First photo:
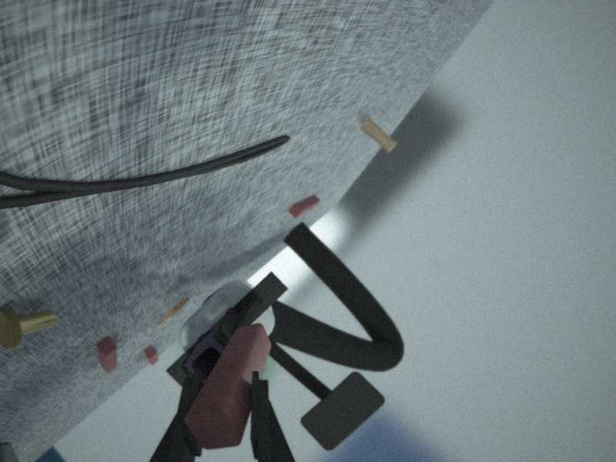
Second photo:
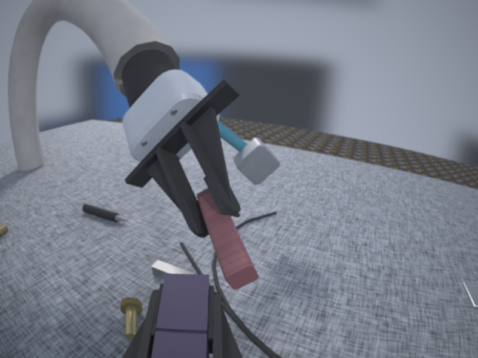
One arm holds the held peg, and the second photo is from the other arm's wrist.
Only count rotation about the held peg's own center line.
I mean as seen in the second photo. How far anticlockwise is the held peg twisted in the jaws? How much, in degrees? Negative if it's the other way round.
-21
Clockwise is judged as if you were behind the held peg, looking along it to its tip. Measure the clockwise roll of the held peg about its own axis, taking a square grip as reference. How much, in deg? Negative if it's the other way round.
-21
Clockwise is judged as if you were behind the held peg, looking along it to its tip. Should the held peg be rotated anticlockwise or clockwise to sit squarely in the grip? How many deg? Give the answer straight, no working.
Clockwise, 21°
